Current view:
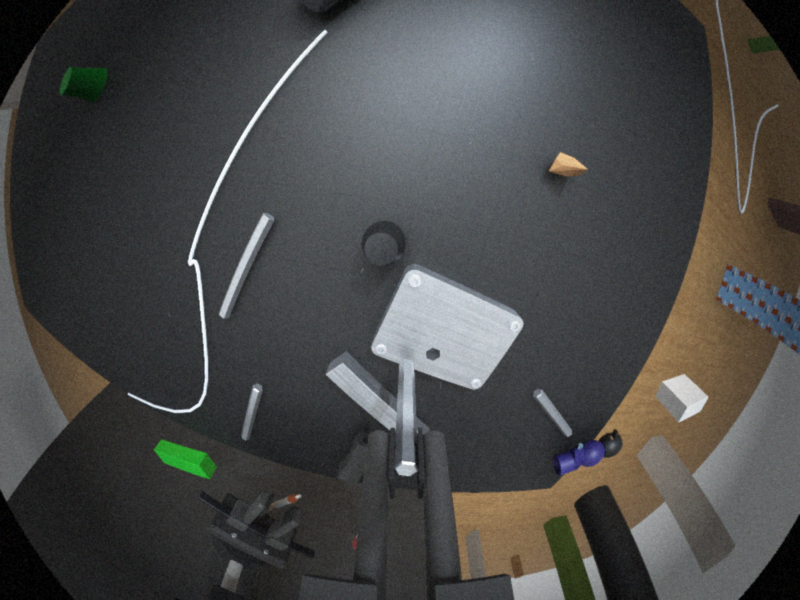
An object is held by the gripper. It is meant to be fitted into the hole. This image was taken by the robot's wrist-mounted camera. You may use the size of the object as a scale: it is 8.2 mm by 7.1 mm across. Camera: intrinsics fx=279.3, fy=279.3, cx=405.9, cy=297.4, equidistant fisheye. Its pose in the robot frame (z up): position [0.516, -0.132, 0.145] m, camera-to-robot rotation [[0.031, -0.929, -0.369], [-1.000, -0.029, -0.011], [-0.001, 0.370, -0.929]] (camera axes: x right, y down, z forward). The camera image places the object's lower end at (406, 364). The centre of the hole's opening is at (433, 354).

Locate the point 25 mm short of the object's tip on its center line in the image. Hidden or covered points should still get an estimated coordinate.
(406, 389)
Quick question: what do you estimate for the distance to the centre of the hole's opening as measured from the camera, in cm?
16.0 cm
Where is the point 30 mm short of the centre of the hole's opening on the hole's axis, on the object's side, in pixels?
(438, 388)
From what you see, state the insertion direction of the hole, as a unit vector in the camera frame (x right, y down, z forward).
[0.00, -0.37, 0.93]
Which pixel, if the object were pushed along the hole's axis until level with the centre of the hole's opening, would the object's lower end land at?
(406, 358)
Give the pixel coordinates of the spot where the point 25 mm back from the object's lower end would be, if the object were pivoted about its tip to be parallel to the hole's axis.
(406, 394)
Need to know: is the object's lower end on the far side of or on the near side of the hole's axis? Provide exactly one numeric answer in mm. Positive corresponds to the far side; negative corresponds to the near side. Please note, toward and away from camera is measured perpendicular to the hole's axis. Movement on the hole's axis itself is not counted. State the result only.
1.7
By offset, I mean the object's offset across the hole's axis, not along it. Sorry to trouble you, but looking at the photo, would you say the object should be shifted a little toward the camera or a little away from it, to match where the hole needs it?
toward
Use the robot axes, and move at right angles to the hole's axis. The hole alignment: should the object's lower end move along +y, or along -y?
-y
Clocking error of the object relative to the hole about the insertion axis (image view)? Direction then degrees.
CCW 14 deg
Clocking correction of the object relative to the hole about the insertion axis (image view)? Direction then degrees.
CW 14 deg
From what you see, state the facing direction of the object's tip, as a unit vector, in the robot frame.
[-0.12, -0.01, -0.99]
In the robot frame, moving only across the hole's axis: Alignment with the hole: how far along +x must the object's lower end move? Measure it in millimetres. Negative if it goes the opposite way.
3.5
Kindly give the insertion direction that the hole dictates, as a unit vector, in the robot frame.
[0.00, 0.00, -1.00]
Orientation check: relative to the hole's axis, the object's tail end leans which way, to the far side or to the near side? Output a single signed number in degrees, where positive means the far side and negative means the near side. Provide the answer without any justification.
-7
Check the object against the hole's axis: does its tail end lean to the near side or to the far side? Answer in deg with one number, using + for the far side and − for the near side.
-7
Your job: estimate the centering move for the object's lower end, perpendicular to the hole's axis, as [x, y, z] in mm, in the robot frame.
[3.5, -14.9, 0.0]
